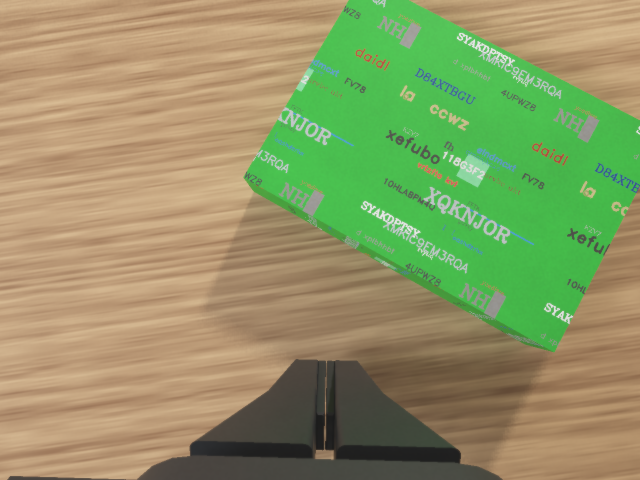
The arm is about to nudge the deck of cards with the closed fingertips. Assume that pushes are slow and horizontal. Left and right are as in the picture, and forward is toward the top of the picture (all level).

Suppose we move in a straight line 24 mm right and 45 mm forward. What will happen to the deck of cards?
It slides along with almost no turn.

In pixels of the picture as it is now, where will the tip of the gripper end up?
(408, 218)

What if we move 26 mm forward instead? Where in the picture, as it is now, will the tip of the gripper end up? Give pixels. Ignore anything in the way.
(325, 284)

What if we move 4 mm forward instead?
(326, 361)
